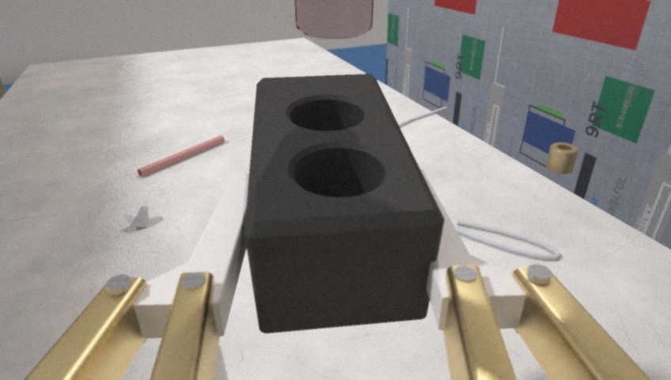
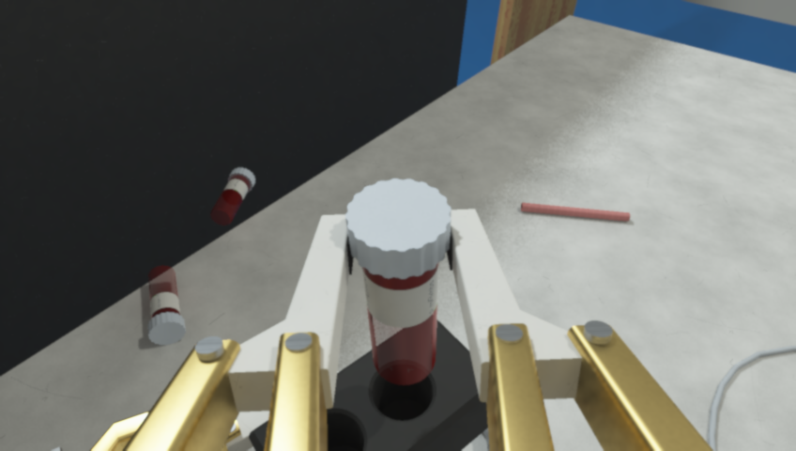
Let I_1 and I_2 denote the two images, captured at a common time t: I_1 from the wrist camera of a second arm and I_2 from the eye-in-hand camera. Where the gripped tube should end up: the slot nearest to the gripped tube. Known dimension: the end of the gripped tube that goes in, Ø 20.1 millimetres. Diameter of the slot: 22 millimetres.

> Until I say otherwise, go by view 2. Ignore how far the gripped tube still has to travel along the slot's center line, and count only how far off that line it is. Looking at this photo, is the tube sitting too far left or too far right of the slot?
It's sitting too far right.
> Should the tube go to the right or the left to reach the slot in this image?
The left
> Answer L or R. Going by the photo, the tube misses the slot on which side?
R
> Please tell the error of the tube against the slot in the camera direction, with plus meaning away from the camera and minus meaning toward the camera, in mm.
-1.7 mm
